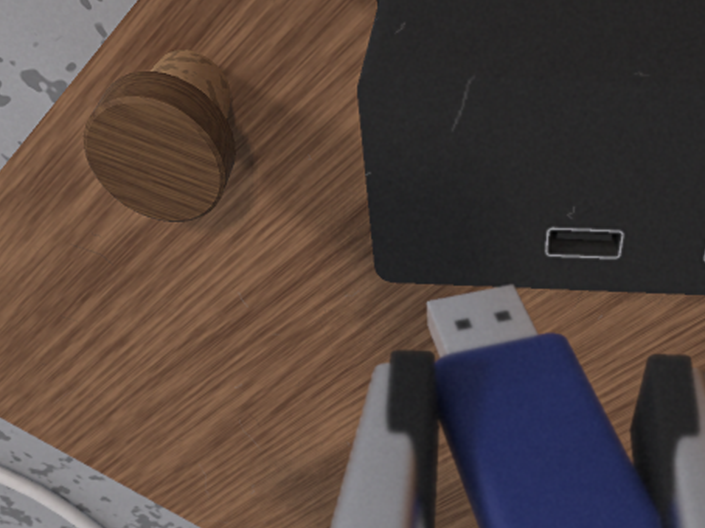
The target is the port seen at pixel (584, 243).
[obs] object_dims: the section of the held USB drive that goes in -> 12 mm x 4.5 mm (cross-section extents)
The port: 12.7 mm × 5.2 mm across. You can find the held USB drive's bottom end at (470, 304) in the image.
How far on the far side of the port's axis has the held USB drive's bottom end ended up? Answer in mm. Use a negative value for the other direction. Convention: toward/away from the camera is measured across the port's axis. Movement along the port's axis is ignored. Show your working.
Tip at (470, 304), port at (584, 243)
Gap along the axis ≈ 38.0 mm
Pushed straight in, it lands at (480, 152)
Its miss has a component of 91.8 px toward the camera
Scale that way ≈ 5.31 px/mm
Offset = 91.8 / 5.31 = 17.3 mm
Final answer: -17.3
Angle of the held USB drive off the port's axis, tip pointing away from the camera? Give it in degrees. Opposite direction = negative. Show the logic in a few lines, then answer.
If it were straight, the held USB drive would be seen about 39° from end-on
It's seen about 44° from end-on
Its back end leans 44 - 39 = 5° away from the camera, so its tip points toward the camera
Final answer: -5
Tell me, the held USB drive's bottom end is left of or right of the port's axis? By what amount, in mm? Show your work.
Tip at (470, 304), port at (584, 243)
Gap along the axis ≈ 38.0 mm
Pushed straight in, it lands at (480, 152)
Its miss has a component of 102.8 px left
Scale that way ≈ 5.96 px/mm
Offset = 102.8 / 5.96 = 17.2 mm
Final answer: left, 17.2 mm
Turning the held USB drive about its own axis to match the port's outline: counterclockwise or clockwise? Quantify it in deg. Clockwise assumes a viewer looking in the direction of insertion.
clockwise, 1°
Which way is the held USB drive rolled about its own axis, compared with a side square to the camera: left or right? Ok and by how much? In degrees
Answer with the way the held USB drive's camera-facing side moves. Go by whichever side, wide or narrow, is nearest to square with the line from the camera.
right, 18°
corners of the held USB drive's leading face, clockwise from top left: (425, 300), (513, 283), (512, 309), (427, 326)
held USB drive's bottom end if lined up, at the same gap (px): (593, 396)
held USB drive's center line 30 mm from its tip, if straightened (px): (458, 477)
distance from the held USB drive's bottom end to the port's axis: 24.4 mm
